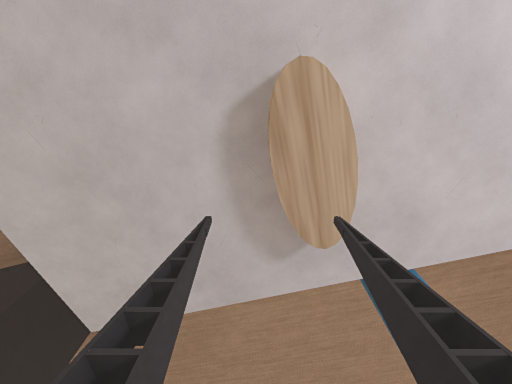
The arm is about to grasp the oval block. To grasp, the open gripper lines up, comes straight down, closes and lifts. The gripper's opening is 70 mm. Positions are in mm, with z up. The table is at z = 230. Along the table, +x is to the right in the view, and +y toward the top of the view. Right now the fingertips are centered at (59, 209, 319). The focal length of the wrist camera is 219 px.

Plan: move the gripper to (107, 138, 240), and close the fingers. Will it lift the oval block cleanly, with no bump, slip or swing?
No

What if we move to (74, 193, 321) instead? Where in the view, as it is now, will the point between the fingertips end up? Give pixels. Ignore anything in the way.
(298, 244)

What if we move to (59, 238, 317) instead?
(274, 169)

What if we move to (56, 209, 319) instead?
(268, 219)

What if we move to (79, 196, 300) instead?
(300, 220)

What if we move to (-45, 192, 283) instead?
(131, 214)

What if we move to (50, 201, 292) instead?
(257, 209)

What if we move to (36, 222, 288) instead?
(236, 179)

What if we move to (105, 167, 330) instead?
(347, 288)
